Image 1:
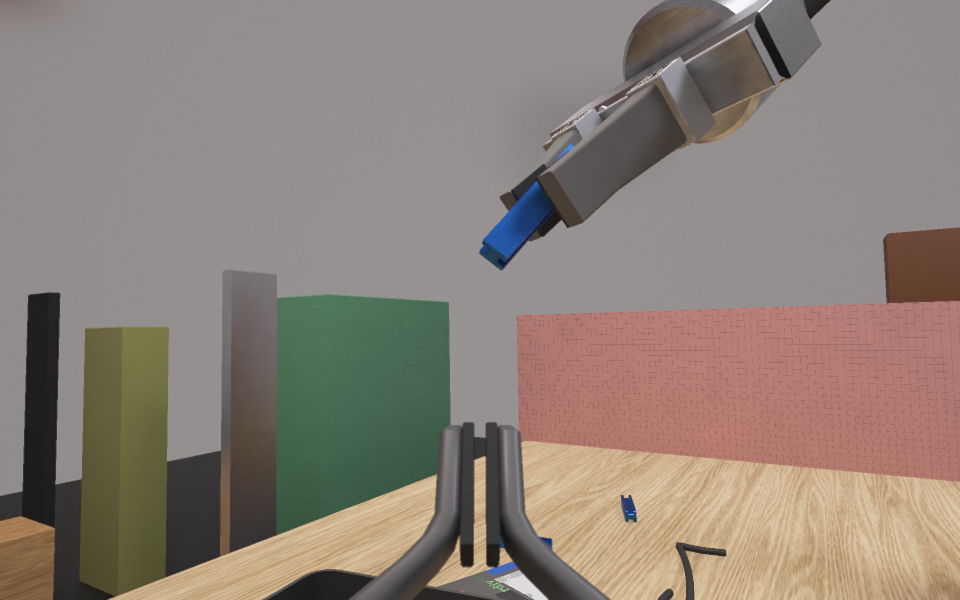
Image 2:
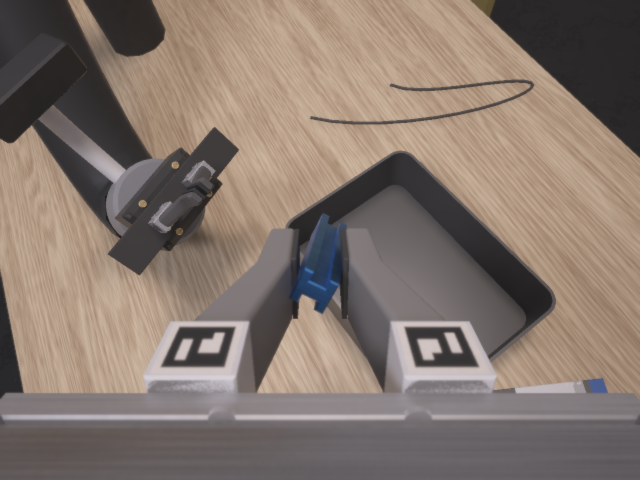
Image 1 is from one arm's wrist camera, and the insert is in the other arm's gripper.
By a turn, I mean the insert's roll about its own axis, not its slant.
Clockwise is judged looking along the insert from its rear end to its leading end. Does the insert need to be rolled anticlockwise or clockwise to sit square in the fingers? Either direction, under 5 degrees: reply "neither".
Anticlockwise
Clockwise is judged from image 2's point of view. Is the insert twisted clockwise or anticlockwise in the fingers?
Clockwise
